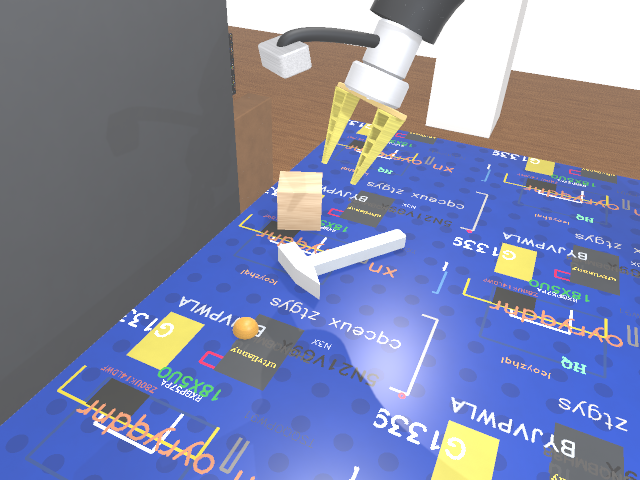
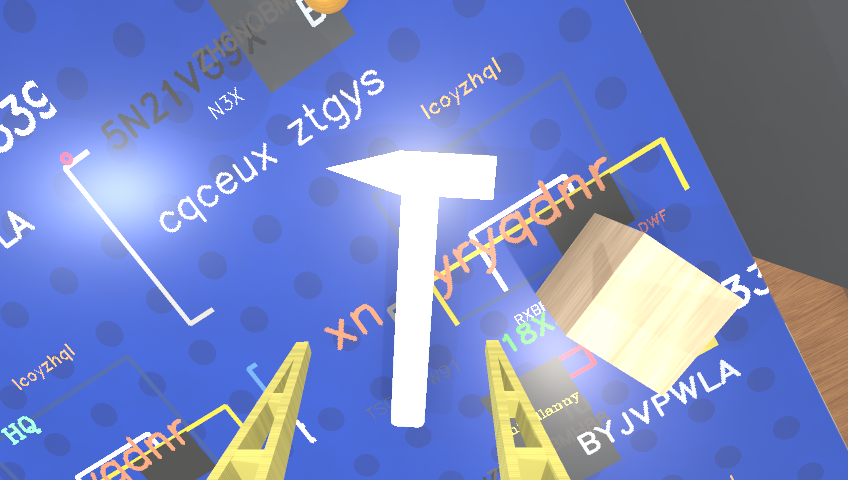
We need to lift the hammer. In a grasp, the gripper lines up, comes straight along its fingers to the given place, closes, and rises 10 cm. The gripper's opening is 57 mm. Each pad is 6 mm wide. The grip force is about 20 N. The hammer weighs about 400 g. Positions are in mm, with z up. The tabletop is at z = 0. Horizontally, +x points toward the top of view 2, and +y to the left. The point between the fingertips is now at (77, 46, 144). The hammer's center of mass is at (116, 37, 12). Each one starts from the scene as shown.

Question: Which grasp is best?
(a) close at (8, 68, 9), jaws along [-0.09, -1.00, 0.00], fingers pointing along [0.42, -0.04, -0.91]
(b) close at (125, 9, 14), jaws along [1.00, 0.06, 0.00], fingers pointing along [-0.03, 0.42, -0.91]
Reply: (b)

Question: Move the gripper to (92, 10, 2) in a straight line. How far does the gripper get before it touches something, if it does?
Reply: About 129 mm
